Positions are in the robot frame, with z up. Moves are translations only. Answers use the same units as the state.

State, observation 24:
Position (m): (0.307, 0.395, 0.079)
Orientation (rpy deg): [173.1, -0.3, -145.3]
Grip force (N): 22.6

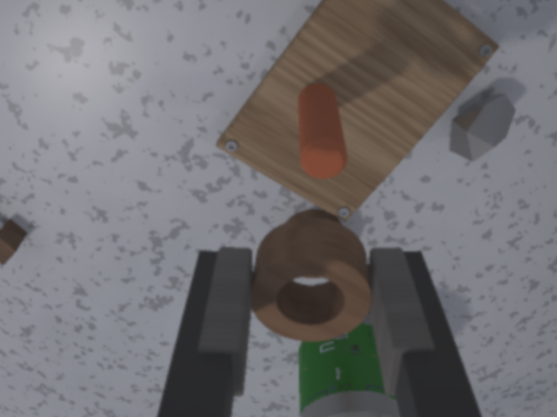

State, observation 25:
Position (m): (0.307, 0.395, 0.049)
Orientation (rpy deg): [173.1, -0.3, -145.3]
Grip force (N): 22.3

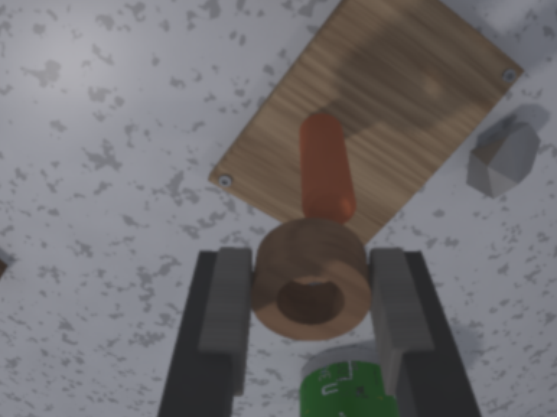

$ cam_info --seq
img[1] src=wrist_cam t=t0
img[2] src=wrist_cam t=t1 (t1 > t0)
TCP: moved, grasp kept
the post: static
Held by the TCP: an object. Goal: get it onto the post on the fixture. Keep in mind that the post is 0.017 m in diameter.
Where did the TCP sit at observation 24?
(0.307, 0.395, 0.079)
